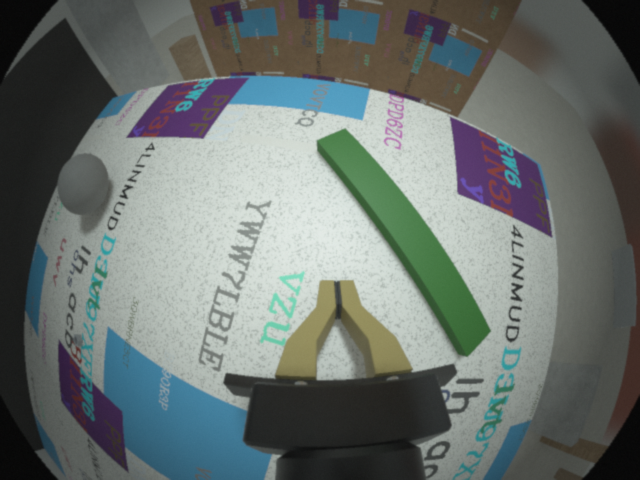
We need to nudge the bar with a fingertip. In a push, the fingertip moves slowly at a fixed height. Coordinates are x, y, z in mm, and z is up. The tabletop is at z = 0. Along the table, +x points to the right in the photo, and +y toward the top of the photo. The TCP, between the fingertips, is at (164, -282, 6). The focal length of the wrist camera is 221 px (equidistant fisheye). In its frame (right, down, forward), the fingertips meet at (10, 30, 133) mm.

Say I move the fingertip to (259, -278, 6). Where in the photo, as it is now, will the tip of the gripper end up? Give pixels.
(464, 275)

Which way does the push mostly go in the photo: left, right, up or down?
right

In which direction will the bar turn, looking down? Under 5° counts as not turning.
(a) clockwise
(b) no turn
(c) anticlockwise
c

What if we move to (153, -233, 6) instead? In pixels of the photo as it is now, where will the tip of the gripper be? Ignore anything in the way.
(318, 213)

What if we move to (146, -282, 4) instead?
(306, 288)

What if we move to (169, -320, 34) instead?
(350, 359)
